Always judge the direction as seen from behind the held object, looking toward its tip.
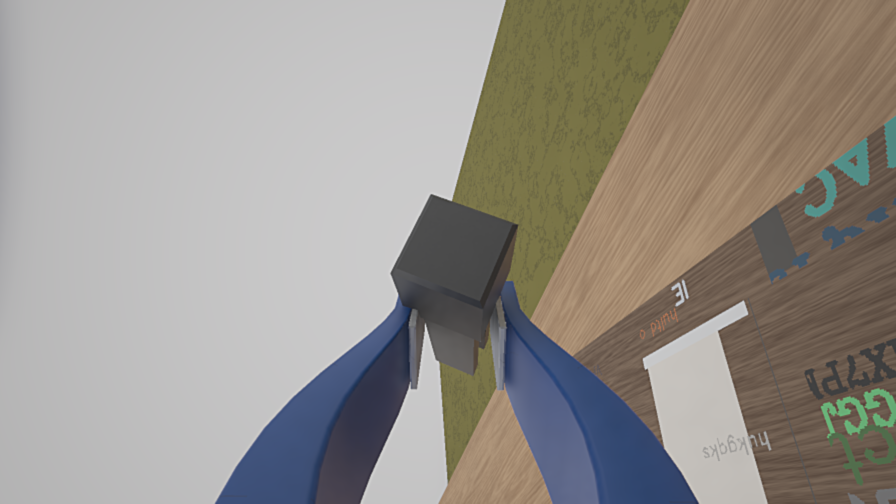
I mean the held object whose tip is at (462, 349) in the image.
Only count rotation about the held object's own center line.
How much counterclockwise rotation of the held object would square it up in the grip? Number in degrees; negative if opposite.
23
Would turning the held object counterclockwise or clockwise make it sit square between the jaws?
Counterclockwise
